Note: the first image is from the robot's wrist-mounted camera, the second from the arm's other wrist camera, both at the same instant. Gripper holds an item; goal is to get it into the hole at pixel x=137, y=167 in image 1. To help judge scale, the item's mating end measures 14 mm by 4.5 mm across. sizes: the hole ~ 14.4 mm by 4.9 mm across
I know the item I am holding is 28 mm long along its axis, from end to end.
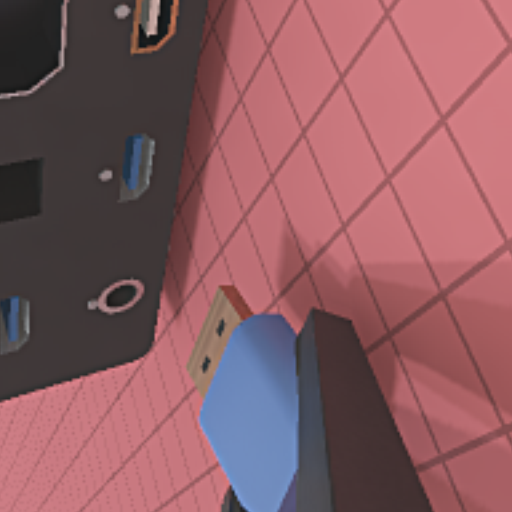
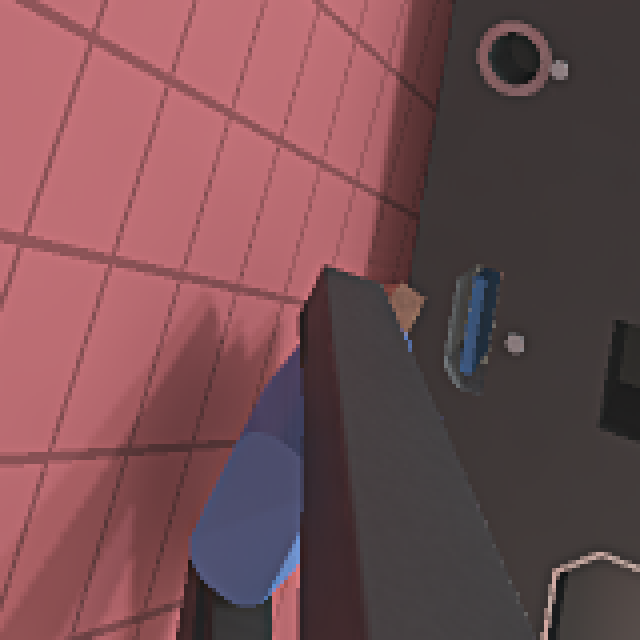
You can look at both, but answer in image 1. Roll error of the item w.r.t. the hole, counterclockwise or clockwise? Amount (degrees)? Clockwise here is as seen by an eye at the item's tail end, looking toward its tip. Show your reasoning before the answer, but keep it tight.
Across its tip, its midline runs from (198, 365) to (231, 284)
Matched to the hole, that would run from (211, 362) to (217, 286)
So it's rolled about 19° clockwise
Answer: clockwise, 19 degrees
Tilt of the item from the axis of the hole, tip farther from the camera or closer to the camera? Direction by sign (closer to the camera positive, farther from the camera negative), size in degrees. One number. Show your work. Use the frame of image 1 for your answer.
Tip at (214, 325)
20 mm back along its center line: (280, 432)
If it were straight, that would be at (275, 453)
The difference has a component of 12.5 px closer to the camera
At about 3.47 px/mm, that's 12.5 / 3.47 = 3.6 mm
Its tail end leans asin(3.6 / 20) = 10° that way, so its tip points farther from the camera
Answer: -10
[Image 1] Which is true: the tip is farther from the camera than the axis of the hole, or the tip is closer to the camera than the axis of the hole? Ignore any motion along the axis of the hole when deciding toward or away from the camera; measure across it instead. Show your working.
Image 1: tip at (214, 325), hole at (137, 167)
Image 2: tip at (377, 338), hole at (470, 327)
Let g be the gap along the axis, d the offset away from image 1's camera, and s the offset to the right in image 1
s ≈ 0.3 mm
In image 1 it looks 25.2 mm out along the axis: 0.75 g + 0.66 d = 25.2
In image 2 it looks 6.9 mm out along the axis: 0.4 g - 0.58 d + 0.71 s = 6.9
Solving: g = 27.2 mm, d = 7.2 mm
Answer: farther
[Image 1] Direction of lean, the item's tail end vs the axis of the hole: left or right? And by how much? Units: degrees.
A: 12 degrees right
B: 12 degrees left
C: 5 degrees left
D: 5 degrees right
D
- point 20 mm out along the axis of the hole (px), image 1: (181, 261)
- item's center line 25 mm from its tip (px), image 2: (268, 496)
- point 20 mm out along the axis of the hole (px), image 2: (419, 389)
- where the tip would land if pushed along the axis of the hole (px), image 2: (453, 263)
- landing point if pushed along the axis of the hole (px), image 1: (151, 192)
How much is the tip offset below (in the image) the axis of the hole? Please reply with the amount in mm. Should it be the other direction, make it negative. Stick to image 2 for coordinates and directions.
-7.0
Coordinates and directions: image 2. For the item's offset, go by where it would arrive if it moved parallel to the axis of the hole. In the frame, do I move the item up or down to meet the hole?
down
